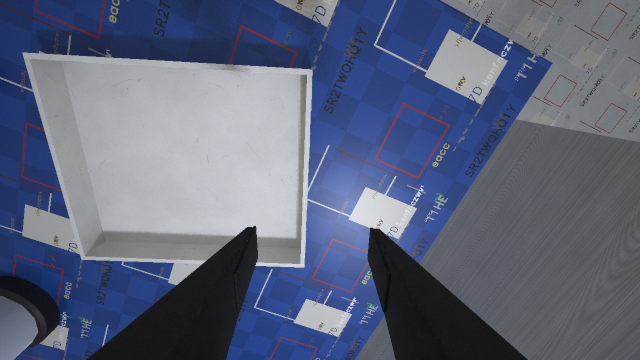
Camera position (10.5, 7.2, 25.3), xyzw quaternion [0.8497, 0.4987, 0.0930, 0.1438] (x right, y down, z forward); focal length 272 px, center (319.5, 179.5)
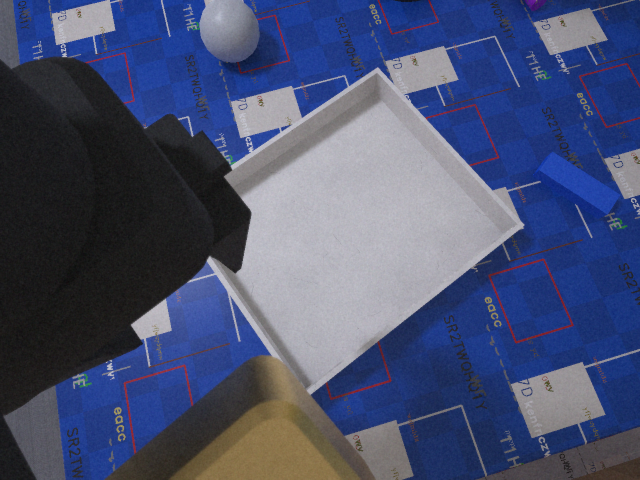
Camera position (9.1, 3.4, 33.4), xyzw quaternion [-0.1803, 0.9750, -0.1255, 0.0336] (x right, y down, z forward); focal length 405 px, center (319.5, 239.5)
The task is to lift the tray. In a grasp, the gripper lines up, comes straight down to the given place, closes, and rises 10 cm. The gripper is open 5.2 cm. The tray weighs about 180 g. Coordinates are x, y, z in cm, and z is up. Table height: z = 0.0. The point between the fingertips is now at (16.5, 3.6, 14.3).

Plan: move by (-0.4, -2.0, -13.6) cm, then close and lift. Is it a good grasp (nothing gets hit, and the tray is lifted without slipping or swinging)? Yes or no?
Yes
